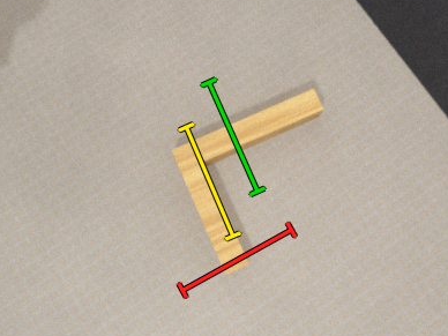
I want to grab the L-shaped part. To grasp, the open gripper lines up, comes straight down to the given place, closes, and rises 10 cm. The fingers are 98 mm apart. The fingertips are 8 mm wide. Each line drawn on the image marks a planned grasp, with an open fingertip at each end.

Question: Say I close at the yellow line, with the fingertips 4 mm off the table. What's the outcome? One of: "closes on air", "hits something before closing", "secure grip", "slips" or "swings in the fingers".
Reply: hits something before closing
